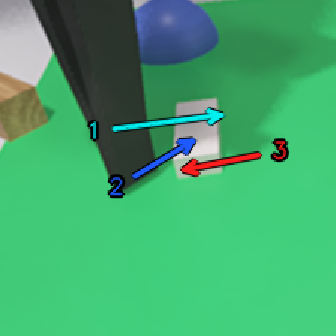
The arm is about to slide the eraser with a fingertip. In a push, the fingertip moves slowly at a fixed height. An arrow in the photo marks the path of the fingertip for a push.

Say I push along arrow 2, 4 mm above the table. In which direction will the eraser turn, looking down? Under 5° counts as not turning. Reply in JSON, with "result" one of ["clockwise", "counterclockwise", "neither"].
{"result": "counterclockwise"}
